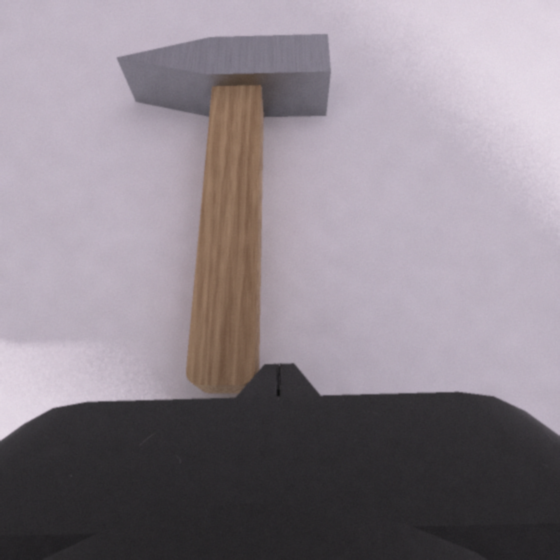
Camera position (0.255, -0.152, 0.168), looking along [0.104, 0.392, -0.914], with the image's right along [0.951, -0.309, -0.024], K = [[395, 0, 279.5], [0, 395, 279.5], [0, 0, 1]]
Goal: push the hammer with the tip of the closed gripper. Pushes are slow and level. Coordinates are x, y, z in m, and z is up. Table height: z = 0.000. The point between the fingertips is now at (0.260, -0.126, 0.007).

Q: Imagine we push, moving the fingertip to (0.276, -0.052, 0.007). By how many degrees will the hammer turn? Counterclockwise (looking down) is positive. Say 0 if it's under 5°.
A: 0
